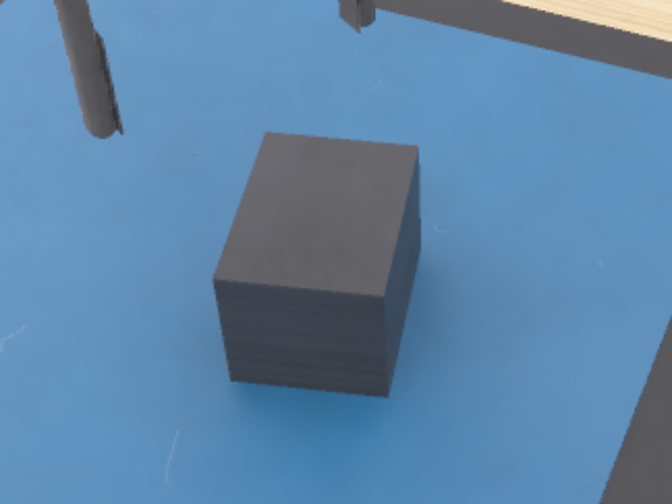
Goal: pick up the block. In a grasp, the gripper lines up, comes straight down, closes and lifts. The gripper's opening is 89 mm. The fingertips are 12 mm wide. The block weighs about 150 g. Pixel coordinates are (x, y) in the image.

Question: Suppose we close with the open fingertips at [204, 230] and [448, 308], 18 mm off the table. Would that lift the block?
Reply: Yes.
